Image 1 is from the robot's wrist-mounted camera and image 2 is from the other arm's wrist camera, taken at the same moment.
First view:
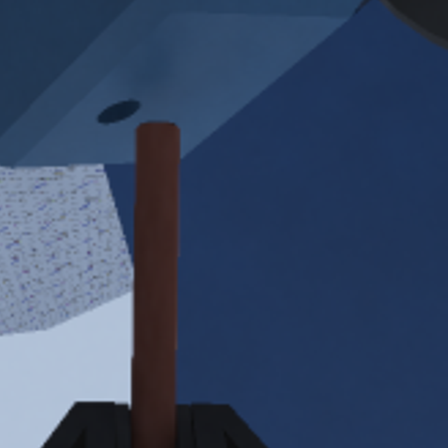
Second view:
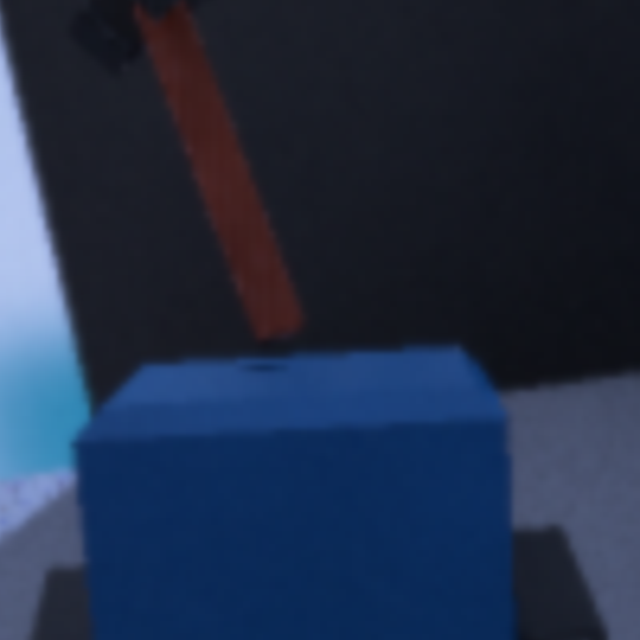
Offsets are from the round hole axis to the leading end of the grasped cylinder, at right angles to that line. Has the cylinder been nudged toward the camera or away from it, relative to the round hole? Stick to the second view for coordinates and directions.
Toward it
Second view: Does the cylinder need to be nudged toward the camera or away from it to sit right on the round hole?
Away from it
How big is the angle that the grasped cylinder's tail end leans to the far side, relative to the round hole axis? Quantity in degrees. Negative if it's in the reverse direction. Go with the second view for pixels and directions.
+14
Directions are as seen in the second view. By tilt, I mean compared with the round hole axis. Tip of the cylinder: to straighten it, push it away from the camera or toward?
Away
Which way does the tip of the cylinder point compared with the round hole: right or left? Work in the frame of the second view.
Right
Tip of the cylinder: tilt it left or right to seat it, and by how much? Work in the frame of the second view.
Left by 16°
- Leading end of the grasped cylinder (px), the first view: [158, 126]
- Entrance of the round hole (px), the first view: [118, 112]
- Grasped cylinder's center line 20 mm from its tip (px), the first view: [154, 312]
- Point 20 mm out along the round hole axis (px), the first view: [181, 281]
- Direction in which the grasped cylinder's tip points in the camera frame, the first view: [0.02, -0.99, 0.10]
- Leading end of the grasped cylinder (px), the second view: [282, 336]
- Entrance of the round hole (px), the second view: [262, 367]
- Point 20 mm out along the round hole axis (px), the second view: [246, 147]
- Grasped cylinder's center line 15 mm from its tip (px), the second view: [225, 182]
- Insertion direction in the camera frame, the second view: [0.06, 0.96, 0.28]
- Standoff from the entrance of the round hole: 3.1 mm
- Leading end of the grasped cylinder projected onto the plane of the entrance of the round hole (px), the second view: [285, 370]
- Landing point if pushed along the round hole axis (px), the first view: [148, 101]
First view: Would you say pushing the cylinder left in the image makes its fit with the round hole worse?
No
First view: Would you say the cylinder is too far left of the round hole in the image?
No
